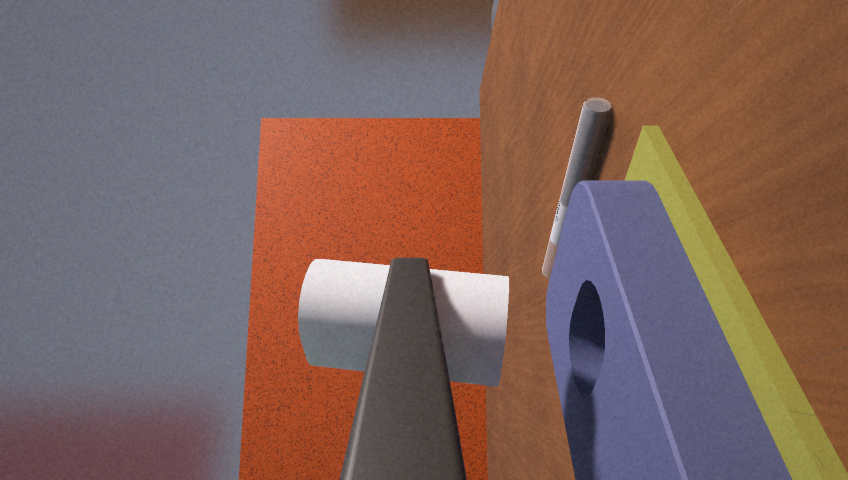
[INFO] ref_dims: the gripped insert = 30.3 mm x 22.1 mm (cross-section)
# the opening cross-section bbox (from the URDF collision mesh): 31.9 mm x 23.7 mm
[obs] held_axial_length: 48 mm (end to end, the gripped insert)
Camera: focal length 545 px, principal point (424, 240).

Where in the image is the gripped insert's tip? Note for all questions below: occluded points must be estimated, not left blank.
(502, 332)
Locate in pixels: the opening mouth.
(585, 339)
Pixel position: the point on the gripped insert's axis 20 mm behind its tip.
(422, 323)
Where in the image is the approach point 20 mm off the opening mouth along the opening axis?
(503, 339)
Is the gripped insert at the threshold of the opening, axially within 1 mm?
No
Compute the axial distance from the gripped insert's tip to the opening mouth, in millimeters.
20.1
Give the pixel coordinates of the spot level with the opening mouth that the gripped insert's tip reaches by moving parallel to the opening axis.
(584, 332)
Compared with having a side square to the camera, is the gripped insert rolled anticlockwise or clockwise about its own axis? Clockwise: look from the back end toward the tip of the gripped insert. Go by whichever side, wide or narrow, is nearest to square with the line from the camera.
Anticlockwise
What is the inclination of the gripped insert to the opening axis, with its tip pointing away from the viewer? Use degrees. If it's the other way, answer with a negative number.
-5
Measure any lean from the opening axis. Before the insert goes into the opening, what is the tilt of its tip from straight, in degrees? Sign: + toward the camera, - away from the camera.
+5°
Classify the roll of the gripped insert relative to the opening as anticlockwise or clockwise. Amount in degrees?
0 deg
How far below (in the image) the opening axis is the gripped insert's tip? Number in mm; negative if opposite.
-1.8
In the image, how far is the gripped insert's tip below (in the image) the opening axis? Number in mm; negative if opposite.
-1.8
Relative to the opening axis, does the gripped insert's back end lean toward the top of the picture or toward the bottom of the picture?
Up
